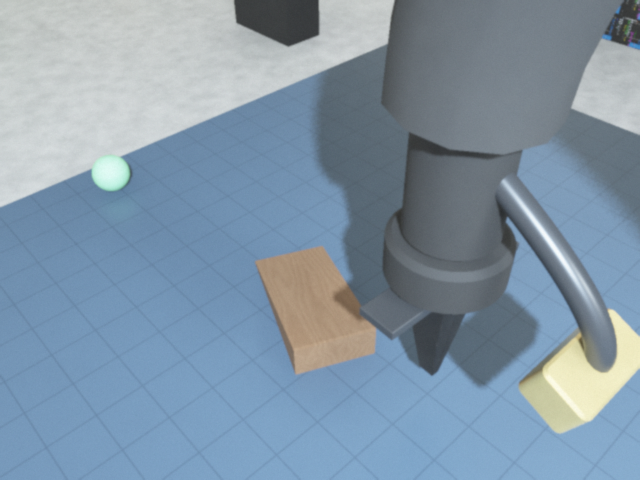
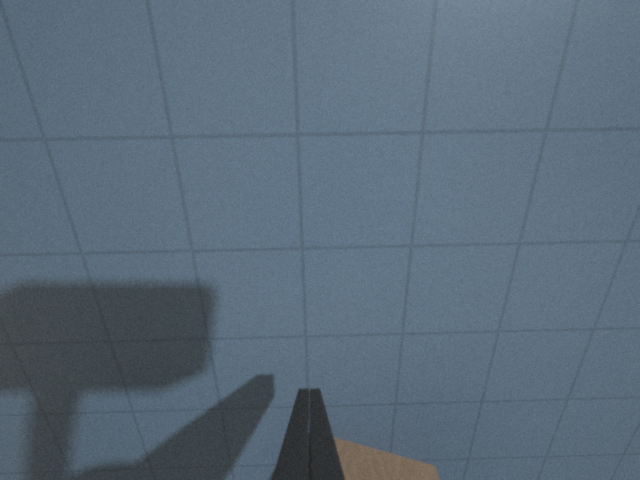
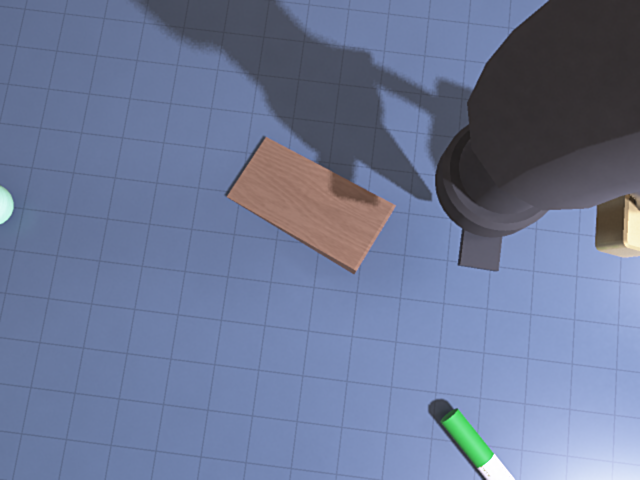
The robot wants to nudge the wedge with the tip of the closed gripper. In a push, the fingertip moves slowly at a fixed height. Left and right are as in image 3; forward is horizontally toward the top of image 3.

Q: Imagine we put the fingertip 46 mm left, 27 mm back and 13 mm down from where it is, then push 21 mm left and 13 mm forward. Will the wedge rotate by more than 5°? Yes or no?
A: No
